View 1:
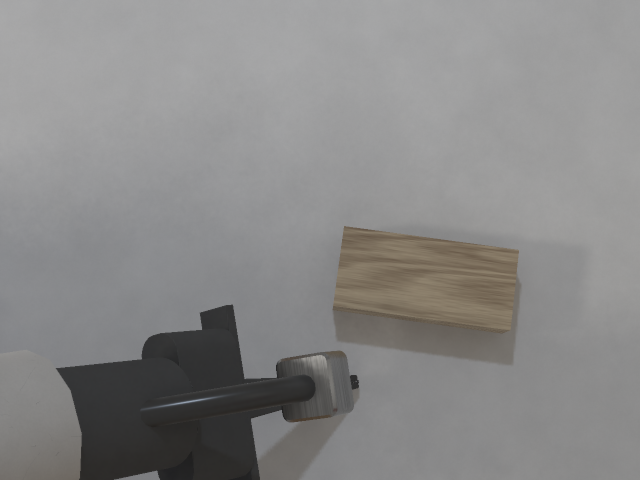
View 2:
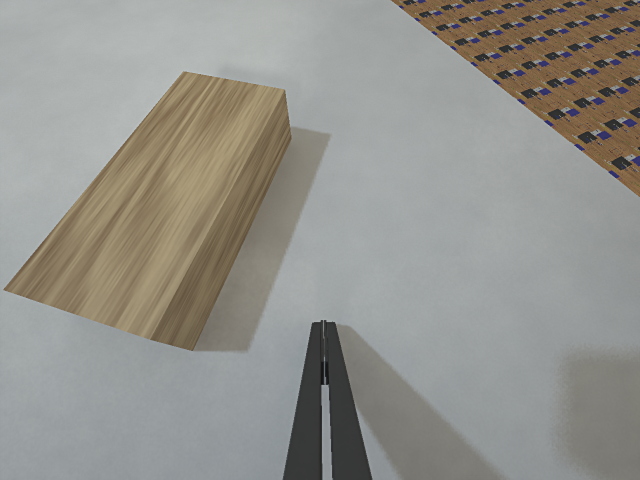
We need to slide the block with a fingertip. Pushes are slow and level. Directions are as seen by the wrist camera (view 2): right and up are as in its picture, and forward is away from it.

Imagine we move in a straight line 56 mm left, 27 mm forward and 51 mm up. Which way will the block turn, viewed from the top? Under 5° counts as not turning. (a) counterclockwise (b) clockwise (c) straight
c

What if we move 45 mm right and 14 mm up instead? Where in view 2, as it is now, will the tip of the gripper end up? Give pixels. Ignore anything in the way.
[447, 290]
